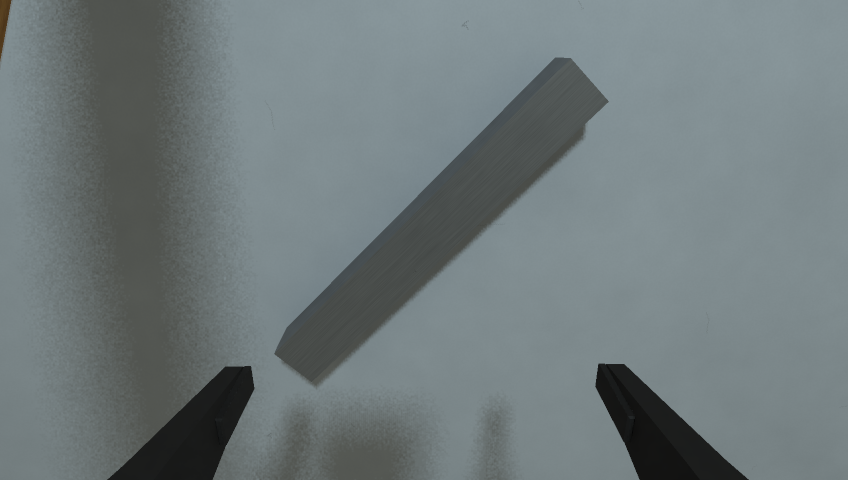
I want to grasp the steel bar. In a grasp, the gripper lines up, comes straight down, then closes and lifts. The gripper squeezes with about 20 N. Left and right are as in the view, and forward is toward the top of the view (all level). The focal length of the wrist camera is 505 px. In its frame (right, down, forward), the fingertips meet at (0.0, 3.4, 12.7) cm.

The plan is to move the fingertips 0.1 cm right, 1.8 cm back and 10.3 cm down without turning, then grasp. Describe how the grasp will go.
It swings in the fingers, since they grip too far from its center of mass.
